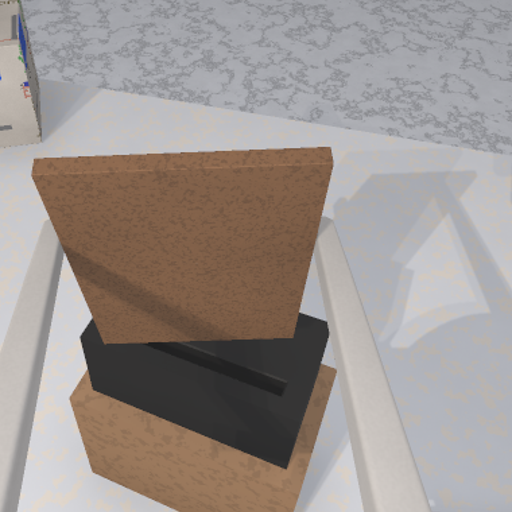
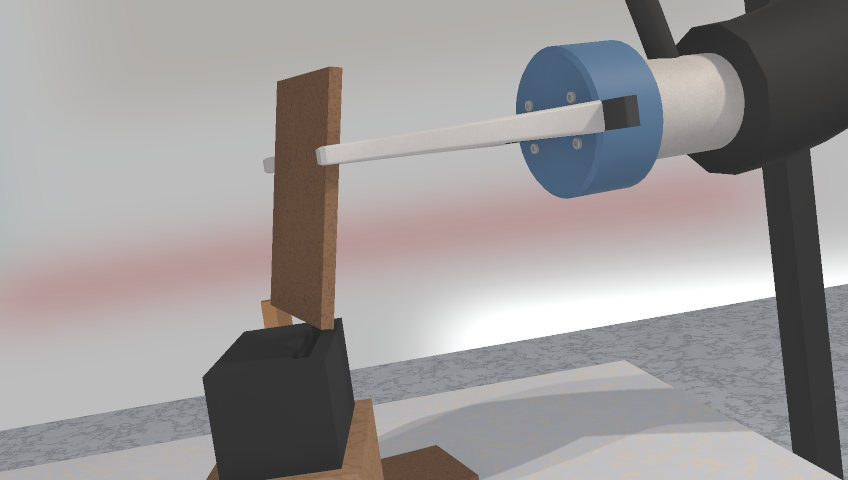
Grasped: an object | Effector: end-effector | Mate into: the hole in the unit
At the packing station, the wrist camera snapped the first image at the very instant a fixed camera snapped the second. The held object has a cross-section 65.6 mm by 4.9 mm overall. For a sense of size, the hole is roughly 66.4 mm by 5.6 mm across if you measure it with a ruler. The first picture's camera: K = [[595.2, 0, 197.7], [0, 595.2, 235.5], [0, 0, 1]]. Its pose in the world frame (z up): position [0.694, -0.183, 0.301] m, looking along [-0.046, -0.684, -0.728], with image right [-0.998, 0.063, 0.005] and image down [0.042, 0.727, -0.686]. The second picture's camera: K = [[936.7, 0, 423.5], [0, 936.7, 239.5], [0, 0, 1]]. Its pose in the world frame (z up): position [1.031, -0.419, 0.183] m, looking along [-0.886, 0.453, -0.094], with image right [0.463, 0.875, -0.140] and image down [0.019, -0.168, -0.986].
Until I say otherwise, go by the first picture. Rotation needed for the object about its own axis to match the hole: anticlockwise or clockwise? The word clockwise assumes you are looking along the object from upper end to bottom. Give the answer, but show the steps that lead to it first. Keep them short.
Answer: Across its bottom, its midline runs from (104, 337) to (292, 331)
Matched to the hole, that would run from (115, 303) to (287, 368)
So it's rolled about 24° anticlockwise
=> Clockwise
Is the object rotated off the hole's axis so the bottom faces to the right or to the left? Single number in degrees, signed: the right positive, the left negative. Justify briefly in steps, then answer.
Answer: Bottom at (198, 334)
50 mm back along its center line: (191, 261)
If it were straight, that would be at (199, 236)
The difference has a component of 7.6 px to the left
At about 3.52 px/mm, that's 7.6 / 3.52 = 2.2 mm
Its upper end leans asin(2.2 / 50) = 3° that way, so its bottom points to the right
=> 3
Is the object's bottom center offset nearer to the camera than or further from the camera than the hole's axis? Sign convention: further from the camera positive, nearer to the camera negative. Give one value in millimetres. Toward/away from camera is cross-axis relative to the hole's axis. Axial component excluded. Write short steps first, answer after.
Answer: The first picture: bottom at (198, 334), hole at (195, 355)
The second picture: bottom at (299, 316), hole at (309, 339)
Let g be the gap along the axis, d the offset away from the first picture's camera, and s the offset to the right in the first picture
s ≈ 0.9 mm
In the first picture it looks 7.2 mm out along the axis: 0.53 g + 0.85 d = 7.2
In the second picture it looks 9.6 mm out along the axis: 0.98 g - 0.05 d + 0.17 s = 9.6
Solving: g = 9.8 mm, d = 2.4 mm
=> 2.4
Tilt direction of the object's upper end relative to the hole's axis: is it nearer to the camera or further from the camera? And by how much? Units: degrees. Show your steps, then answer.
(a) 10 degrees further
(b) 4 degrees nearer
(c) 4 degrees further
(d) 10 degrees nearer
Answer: If it were straight, the object would be seen about 34° from end-on
It's seen about 24° from end-on
Its upper end leans 34 - 24 = 10° nearer to the camera, so its bottom points further from the camera
=> d
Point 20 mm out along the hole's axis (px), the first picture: (195, 323)
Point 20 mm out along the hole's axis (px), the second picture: (302, 289)
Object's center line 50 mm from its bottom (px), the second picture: (303, 188)
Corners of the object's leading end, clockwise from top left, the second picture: (270, 305), (281, 304), (333, 329), (320, 329)
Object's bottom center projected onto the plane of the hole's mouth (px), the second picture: (303, 340)
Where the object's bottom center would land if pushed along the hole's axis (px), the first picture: (198, 349)
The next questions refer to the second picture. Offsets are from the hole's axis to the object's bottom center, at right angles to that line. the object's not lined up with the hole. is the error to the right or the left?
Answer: to the left
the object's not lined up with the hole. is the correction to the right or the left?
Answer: to the right
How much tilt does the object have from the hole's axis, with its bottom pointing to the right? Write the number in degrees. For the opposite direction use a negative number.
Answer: -10
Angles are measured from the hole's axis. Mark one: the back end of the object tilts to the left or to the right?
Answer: right
